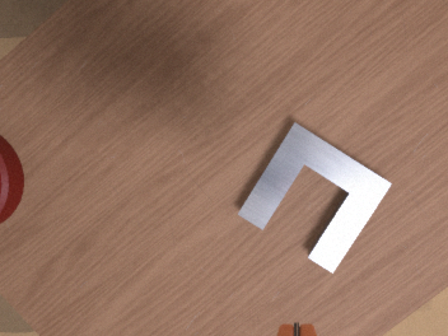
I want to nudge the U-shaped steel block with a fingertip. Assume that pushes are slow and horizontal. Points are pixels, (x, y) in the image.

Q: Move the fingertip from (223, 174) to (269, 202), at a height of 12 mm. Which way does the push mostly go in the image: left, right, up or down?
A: right

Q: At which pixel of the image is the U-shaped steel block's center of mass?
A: (317, 191)

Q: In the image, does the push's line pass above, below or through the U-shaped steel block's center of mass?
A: Below it

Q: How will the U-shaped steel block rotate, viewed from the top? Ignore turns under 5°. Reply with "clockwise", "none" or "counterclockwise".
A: counterclockwise
